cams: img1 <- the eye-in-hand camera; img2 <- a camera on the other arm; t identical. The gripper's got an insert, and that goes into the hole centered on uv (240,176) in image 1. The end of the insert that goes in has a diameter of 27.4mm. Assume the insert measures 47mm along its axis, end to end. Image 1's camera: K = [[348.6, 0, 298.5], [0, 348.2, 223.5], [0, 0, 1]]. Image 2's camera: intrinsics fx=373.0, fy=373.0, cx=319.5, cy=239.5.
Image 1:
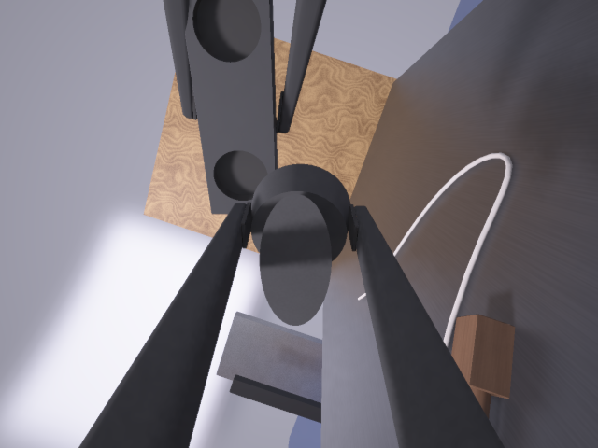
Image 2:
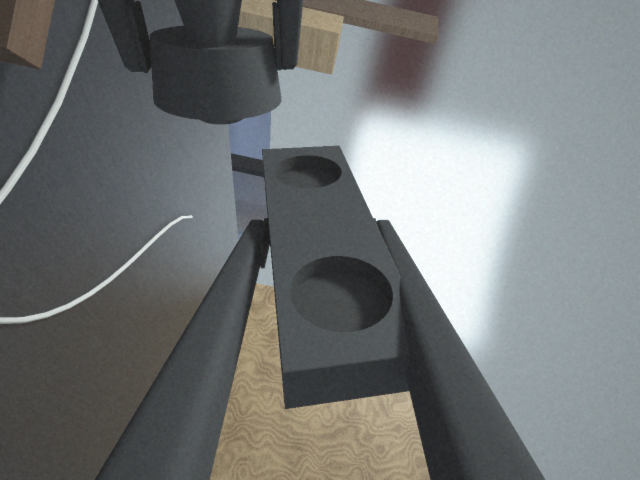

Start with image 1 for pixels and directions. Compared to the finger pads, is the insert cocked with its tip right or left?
right
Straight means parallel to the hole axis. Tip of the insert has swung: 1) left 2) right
2
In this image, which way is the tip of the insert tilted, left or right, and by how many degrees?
Right, 2.3 degrees
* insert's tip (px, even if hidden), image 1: (301, 203)
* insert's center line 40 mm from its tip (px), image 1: (296, 256)
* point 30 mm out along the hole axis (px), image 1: (229, 205)
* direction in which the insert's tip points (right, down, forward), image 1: [0.05, -0.53, 0.85]
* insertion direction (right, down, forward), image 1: [0.01, -0.53, 0.85]
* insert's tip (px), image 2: (221, 115)
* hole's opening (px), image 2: (307, 170)
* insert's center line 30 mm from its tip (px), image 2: (211, 20)
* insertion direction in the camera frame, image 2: [-0.02, 0.78, 0.63]
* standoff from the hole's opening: 22.8 mm
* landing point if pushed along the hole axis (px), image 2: (229, 172)
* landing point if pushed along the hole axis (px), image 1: (302, 181)
